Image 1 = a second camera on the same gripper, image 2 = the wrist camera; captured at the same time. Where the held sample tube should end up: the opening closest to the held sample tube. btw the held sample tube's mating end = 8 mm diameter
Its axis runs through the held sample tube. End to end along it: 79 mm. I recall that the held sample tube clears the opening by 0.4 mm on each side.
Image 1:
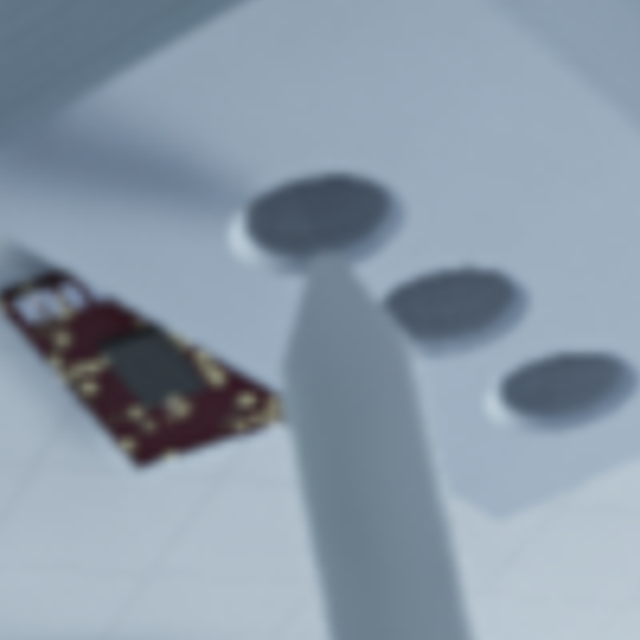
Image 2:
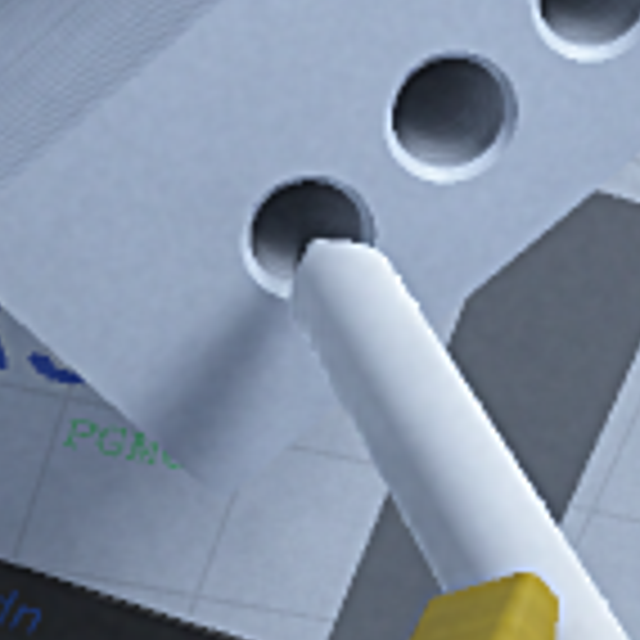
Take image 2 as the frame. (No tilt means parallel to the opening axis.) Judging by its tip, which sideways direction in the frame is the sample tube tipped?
Left
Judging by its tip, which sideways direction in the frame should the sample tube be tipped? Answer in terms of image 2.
Right
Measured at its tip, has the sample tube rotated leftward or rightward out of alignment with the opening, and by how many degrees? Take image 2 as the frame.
Leftward, 2.1°
